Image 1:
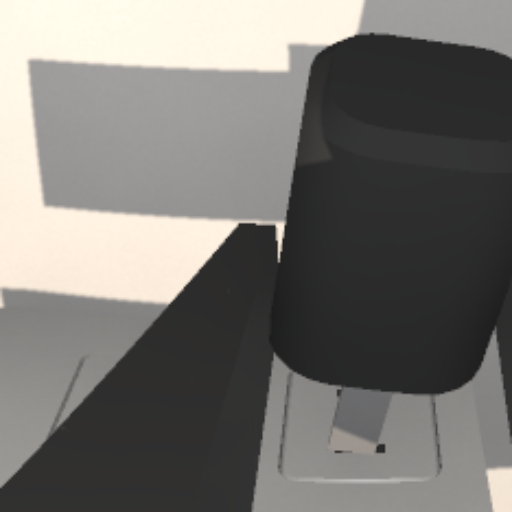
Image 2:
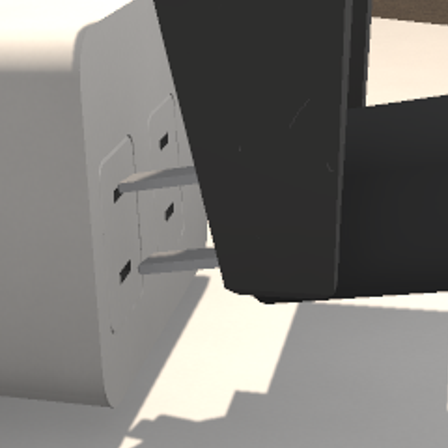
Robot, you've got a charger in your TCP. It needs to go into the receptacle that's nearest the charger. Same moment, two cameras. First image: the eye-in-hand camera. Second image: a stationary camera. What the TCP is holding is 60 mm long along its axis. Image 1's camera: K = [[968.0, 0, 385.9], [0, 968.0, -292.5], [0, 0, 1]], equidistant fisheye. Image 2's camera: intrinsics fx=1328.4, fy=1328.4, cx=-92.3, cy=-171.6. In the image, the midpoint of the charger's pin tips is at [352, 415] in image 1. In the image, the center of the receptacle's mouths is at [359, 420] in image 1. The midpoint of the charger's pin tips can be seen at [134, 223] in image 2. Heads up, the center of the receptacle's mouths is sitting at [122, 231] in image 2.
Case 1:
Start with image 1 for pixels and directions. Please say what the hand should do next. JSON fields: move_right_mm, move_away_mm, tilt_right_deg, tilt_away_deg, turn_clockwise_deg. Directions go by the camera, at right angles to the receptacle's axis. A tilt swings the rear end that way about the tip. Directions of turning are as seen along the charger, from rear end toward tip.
{"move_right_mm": 1.0, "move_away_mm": 1.0, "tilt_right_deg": -9, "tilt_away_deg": 11, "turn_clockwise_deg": -1}
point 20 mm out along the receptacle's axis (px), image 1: [358, 314]
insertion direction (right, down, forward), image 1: [0.00, 1.00, 0.00]
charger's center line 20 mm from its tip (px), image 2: [254, 210]
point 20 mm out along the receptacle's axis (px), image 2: [251, 237]
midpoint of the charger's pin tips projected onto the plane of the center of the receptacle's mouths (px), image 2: [123, 223]
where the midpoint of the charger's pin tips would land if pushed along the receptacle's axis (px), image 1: [352, 424]
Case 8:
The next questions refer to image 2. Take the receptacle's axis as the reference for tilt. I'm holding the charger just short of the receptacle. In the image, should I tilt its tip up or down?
Up
